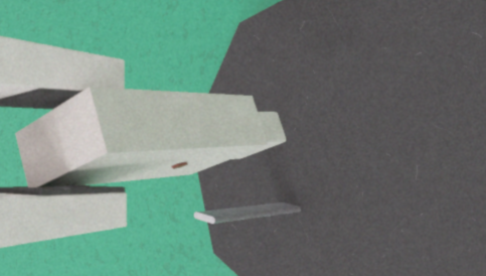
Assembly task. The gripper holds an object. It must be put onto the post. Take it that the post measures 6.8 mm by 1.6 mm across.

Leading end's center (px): (258,135)
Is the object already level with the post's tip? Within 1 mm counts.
No
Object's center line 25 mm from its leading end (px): (187,138)
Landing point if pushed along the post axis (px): (273,135)
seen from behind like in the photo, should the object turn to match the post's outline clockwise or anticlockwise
clockwise
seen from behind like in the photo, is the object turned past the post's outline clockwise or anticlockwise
anticlockwise
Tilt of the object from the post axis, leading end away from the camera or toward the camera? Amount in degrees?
5.6 deg away
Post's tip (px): (204,217)
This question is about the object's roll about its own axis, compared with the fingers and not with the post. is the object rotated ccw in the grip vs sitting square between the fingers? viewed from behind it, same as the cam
yes
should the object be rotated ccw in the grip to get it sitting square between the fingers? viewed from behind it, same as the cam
no
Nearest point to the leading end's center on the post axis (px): (188,219)
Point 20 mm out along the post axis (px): (145,225)
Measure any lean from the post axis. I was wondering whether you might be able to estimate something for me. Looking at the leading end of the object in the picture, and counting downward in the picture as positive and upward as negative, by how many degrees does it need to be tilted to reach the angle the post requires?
+1.7°
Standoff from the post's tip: 0.56 cm
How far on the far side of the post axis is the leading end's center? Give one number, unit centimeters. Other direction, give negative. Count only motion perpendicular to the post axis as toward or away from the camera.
-2.17
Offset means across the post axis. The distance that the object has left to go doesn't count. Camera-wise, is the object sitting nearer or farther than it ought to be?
nearer
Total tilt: 5.9 deg
